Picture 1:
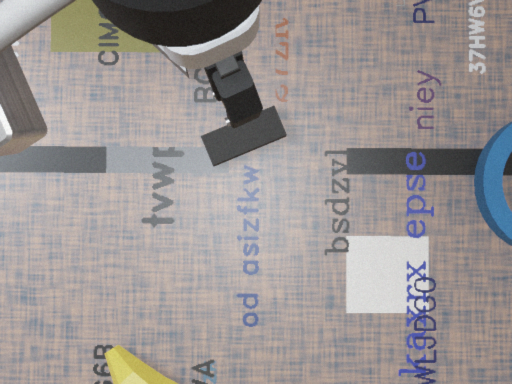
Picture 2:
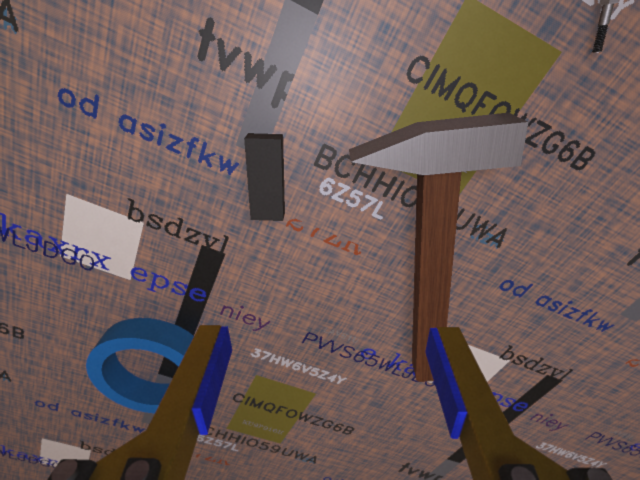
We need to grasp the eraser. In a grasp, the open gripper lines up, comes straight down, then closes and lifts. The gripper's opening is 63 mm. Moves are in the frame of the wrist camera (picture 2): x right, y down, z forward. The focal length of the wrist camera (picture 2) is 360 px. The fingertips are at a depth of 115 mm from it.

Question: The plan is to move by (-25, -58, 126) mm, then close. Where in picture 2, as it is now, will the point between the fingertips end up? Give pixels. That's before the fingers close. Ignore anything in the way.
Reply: (287, 200)

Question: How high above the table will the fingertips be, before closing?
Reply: 15 mm

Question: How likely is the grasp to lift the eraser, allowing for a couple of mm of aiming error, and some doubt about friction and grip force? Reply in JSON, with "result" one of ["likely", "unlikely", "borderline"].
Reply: {"result": "unlikely"}
